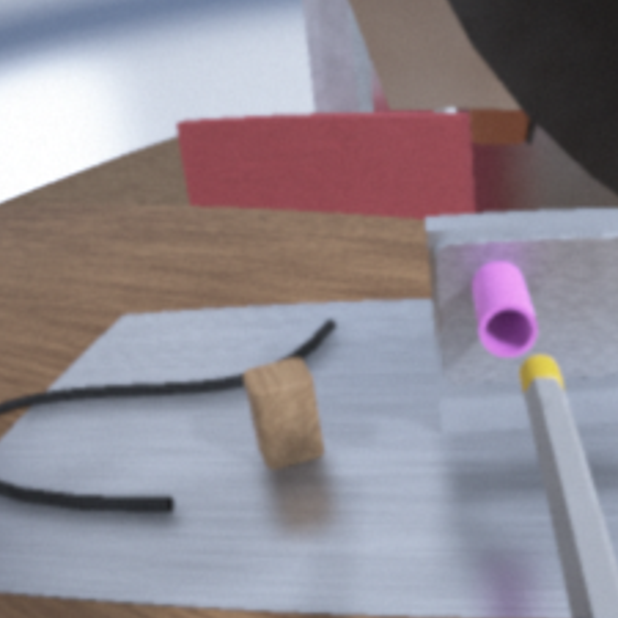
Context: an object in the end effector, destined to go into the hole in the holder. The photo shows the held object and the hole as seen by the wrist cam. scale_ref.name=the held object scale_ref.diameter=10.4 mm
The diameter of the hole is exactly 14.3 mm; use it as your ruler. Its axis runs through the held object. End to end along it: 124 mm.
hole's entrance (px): (508, 331)
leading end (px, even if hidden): (538, 371)
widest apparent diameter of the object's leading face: 32 px
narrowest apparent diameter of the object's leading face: 28 px
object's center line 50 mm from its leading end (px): (567, 478)
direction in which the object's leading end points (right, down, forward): [0.00, -0.56, 0.83]
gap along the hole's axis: 31.0 mm
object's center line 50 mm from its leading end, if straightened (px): (567, 478)
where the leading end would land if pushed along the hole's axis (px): (525, 324)
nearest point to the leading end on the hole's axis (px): (519, 378)
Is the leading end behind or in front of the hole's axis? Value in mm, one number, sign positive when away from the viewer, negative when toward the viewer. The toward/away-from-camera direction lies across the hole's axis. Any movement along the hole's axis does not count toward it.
-0.8
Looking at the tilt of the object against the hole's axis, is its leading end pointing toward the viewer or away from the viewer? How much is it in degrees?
0.0 degrees
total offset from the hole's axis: 5.3 mm
